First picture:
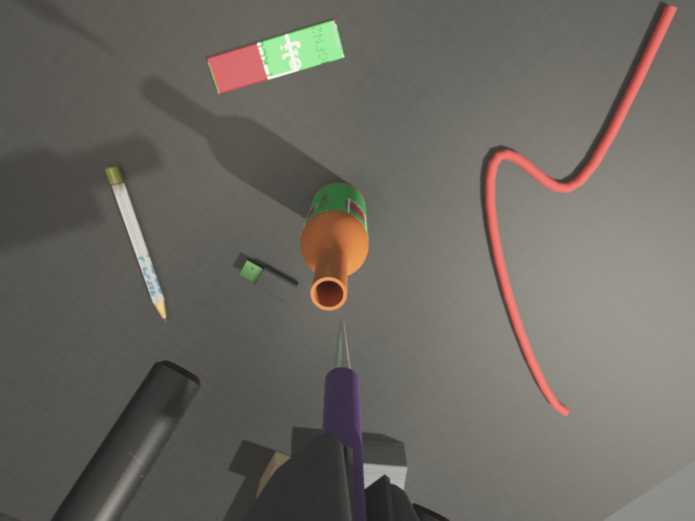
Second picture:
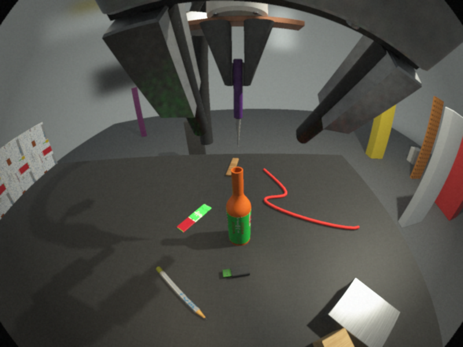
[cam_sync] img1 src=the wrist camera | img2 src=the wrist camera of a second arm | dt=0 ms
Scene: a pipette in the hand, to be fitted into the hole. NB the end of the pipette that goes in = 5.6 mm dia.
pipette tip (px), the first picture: [341, 318]
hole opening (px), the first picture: [328, 293]
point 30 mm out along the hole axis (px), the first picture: [324, 330]
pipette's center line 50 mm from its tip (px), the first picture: [341, 418]
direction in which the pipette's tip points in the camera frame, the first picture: [-0.01, -0.38, 0.92]
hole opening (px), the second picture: [237, 169]
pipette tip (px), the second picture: [238, 147]
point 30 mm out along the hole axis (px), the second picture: [235, 146]
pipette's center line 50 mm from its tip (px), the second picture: [238, 103]
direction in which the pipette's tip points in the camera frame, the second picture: [0.01, 0.83, 0.56]
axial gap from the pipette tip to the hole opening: 27 mm
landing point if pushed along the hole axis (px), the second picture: [238, 167]
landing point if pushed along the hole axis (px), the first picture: [343, 286]

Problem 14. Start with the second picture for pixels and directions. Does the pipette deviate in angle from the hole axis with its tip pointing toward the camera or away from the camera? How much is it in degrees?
away, 1°

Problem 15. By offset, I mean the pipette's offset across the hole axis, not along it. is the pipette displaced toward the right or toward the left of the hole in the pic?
toward the right

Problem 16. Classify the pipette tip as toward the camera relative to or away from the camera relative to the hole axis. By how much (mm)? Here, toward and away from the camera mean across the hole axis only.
away, 6 mm

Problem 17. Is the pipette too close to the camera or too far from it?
Too far
